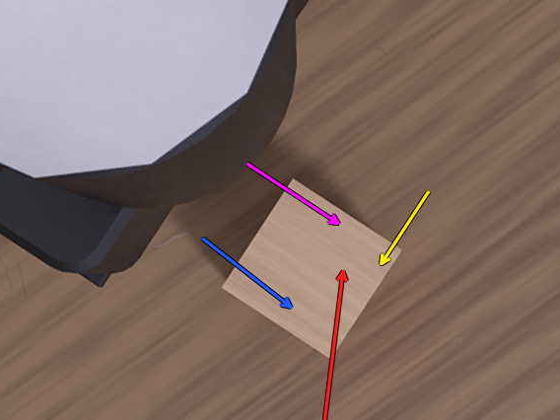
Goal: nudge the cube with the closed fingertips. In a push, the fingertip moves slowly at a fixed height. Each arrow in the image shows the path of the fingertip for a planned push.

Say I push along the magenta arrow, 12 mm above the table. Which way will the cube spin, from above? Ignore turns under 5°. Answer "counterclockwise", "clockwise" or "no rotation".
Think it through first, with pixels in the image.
The push goes from (247, 164) to (338, 223).
In the image, it goes mostly right.
The center of mass is at (311, 269).
The push's line passes above the center of mass.
Pushing right, above the center of mass, turns it clockwise.
Answer: clockwise
